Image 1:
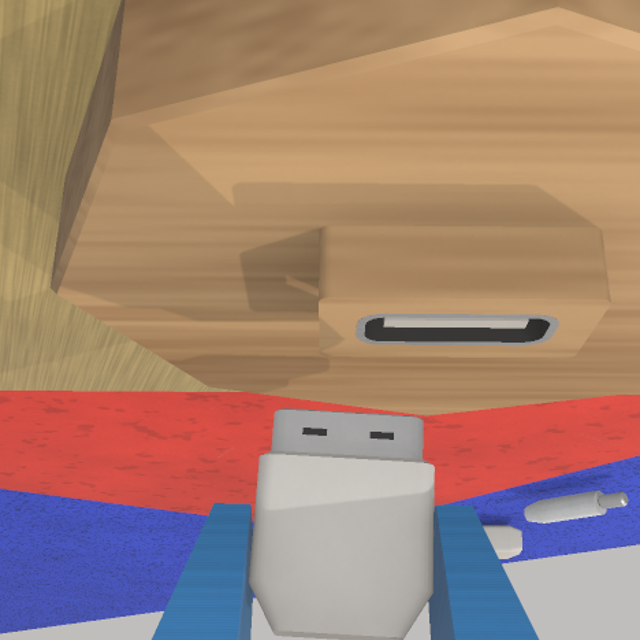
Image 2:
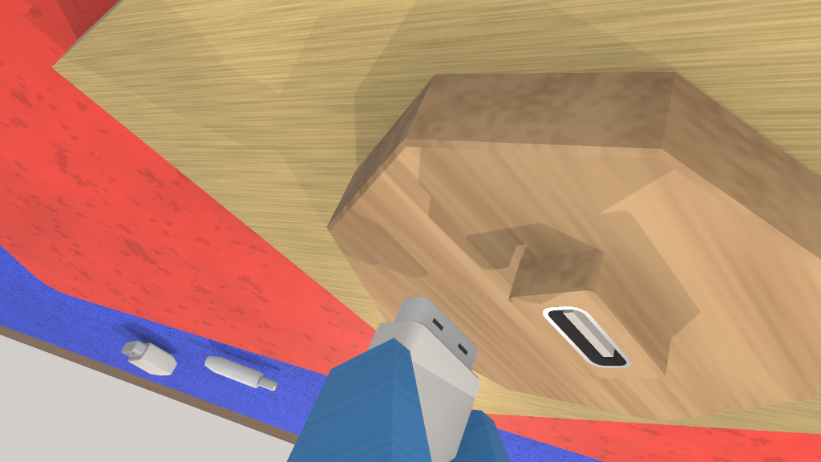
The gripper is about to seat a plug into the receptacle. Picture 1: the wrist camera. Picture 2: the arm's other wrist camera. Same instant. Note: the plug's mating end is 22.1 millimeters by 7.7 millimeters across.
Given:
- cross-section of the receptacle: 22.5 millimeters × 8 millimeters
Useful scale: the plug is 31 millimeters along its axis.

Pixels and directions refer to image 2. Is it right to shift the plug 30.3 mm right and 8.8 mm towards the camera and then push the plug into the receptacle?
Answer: Not yet. Tilt the plug's rear end 2.3 degrees away from the camera, pivoting on its leading end. Then make that move, and push it straight in.
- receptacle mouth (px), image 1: (455, 330)
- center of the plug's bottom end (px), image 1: (348, 419)
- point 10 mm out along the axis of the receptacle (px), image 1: (459, 408)
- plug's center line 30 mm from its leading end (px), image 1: (338, 630)
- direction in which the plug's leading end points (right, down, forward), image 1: [0.05, -0.91, 0.41]
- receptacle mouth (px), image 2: (588, 338)
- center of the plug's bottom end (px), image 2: (442, 325)
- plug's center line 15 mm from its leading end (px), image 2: (418, 384)
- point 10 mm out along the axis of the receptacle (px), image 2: (578, 383)
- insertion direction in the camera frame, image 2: [0.33, -0.79, 0.52]
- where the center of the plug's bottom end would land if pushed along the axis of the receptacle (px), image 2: (446, 314)
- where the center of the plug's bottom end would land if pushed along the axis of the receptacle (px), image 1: (348, 400)
